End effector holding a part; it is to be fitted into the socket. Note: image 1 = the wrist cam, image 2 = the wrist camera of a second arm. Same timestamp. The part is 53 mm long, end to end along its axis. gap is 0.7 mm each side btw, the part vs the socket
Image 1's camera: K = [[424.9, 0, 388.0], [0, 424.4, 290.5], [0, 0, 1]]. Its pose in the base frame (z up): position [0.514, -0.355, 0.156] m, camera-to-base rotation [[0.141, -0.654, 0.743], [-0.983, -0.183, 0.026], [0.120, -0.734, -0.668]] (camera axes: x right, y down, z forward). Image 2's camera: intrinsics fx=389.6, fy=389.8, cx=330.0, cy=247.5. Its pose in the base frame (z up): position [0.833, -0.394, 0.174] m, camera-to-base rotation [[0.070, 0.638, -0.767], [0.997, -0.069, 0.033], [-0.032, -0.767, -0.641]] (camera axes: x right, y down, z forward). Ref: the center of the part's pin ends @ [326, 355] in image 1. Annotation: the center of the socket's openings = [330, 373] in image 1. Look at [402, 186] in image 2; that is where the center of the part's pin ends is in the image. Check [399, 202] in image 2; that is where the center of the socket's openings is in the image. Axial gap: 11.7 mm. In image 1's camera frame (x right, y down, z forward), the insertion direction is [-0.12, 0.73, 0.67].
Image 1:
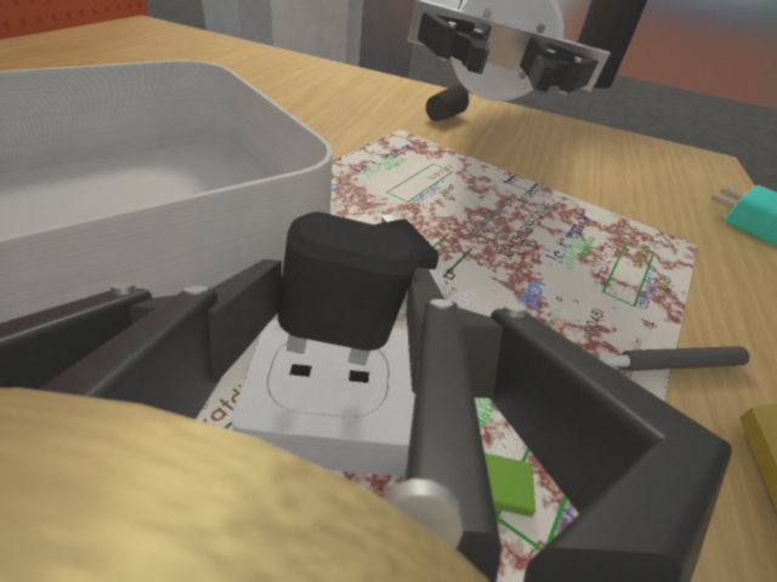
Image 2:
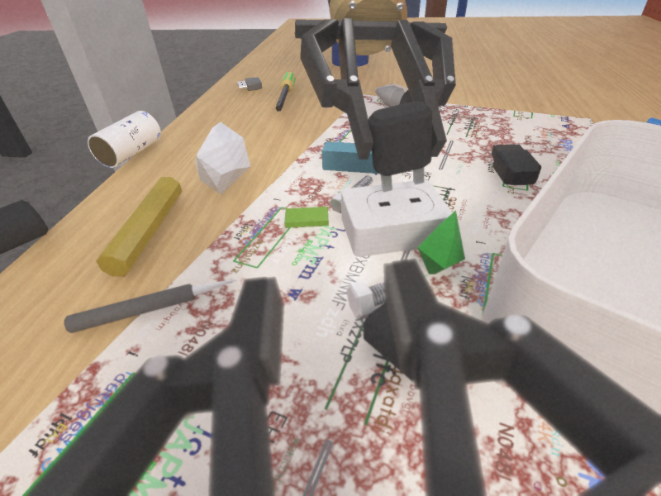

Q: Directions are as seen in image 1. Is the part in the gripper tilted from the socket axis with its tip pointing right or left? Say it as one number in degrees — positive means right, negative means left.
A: -8
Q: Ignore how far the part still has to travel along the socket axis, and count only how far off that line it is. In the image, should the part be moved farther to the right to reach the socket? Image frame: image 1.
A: Yes
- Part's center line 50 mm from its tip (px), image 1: [354, 244]
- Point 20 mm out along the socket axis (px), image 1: [331, 338]
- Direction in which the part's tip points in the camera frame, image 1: [-0.25, 0.72, 0.65]
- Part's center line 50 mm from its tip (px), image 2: [399, 115]
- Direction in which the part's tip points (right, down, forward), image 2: [0.16, 0.74, 0.66]
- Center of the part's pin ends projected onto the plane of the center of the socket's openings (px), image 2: [401, 201]
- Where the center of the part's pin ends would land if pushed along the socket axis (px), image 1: [326, 374]
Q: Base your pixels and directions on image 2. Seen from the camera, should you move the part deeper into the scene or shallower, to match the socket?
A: Shallower
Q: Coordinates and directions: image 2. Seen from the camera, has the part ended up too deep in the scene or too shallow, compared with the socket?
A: Too deep
